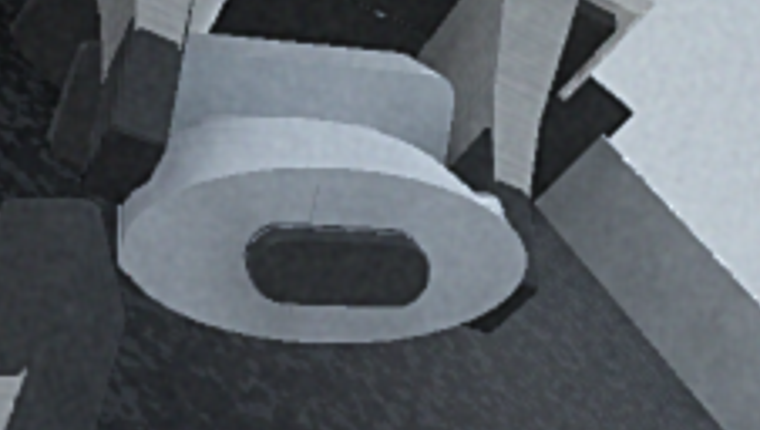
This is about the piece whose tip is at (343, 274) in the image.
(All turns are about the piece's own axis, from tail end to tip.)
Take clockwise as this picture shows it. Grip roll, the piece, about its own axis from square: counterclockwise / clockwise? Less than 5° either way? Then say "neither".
counterclockwise
